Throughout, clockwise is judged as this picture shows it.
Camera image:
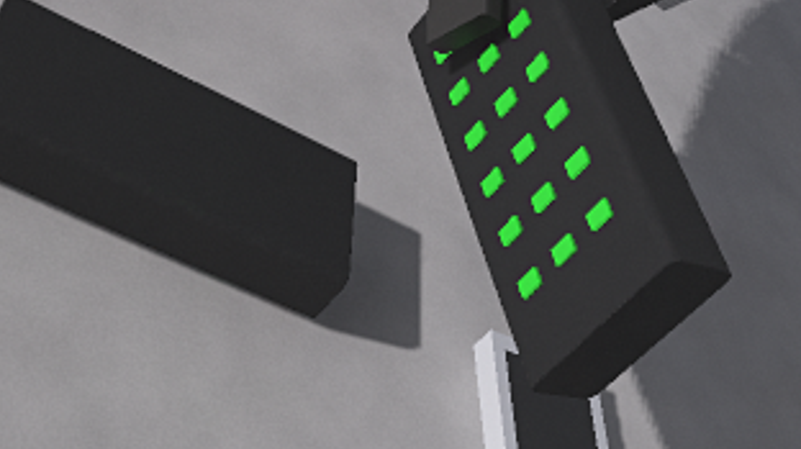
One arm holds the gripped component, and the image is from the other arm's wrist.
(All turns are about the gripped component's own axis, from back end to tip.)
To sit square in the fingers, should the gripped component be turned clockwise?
Yes
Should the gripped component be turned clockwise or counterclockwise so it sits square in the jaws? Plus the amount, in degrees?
8° clockwise
